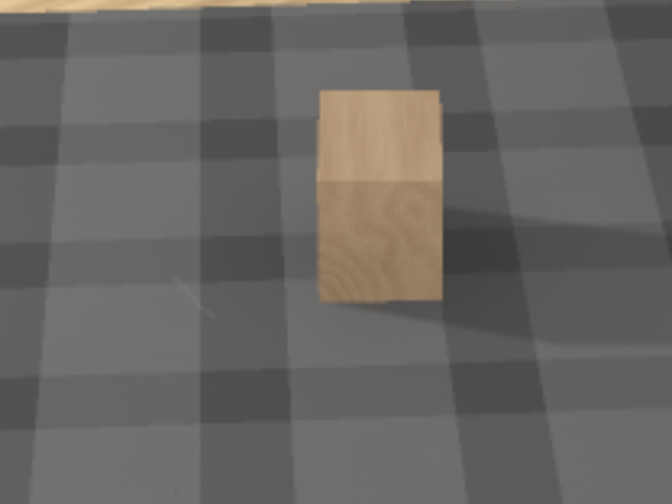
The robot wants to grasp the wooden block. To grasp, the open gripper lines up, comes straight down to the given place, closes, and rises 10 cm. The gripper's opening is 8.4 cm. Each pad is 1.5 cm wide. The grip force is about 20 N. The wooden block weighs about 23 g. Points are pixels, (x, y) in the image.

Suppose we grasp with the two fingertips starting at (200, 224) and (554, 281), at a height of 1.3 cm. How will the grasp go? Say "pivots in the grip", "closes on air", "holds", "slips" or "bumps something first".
holds
